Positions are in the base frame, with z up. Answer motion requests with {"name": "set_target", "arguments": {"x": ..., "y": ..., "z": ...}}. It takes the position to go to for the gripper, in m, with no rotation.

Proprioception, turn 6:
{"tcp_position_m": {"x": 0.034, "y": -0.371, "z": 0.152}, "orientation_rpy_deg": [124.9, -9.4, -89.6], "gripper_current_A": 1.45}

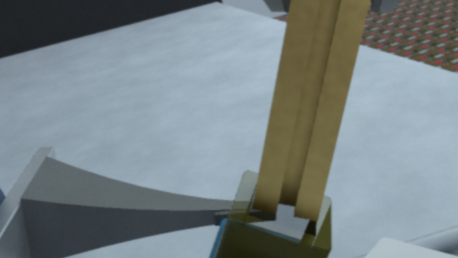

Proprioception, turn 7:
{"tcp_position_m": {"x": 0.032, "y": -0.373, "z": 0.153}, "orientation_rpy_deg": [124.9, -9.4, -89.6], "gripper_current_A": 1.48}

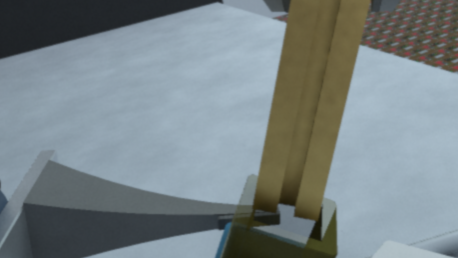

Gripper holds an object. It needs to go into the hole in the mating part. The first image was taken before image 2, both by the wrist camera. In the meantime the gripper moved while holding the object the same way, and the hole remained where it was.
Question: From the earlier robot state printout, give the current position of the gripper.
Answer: {"x": 0.032, "y": -0.373, "z": 0.153}
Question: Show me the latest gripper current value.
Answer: 1.48 A
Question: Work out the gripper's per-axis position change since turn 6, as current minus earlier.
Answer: {"x": -0.002, "y": -0.002, "z": 0.001}
